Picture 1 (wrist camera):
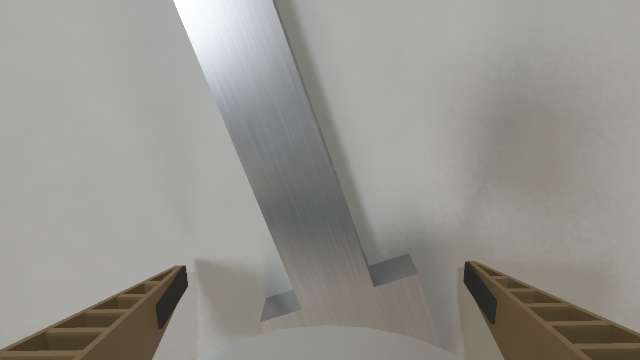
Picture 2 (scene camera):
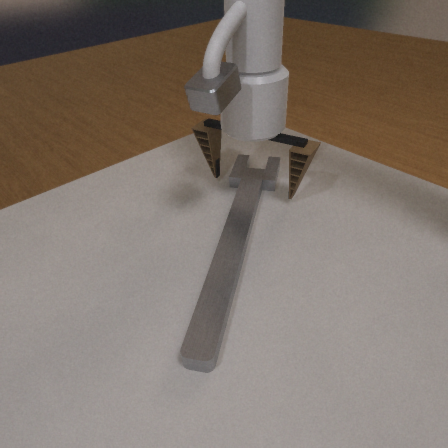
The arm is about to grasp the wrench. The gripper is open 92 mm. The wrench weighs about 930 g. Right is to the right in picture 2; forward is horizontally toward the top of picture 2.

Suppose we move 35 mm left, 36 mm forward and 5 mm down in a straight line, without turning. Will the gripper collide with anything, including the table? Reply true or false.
true
